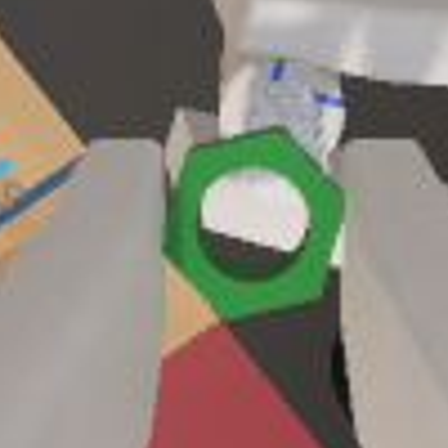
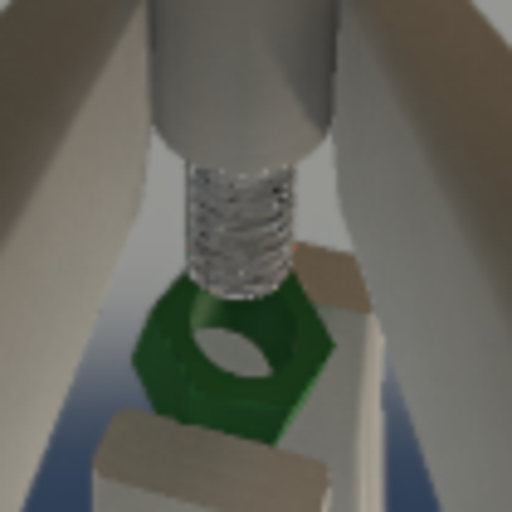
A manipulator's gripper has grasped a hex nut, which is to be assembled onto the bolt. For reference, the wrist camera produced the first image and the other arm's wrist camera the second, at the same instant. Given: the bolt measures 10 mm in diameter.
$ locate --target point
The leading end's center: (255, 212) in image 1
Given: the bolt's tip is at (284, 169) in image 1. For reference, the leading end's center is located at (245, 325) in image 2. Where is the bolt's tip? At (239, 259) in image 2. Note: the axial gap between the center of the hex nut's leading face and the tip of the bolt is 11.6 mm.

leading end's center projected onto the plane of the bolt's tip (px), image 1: (255, 167)
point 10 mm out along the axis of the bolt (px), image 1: (286, 207)
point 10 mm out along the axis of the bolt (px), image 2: (237, 339)
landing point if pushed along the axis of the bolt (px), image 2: (247, 233)
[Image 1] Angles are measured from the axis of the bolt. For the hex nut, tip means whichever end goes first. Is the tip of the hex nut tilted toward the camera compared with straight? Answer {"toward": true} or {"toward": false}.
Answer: {"toward": false}
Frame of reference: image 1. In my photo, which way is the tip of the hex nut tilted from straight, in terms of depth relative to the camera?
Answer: Away from the camera
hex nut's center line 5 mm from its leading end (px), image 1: (253, 219)
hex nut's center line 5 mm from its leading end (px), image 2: (231, 356)
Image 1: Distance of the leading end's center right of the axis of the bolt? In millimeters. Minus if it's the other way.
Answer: -3.2
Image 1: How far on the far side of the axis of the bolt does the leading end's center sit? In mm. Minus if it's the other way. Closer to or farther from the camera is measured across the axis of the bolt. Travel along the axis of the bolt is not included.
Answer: -0.3
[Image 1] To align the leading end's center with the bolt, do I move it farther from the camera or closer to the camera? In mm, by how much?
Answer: 0.3 mm farther
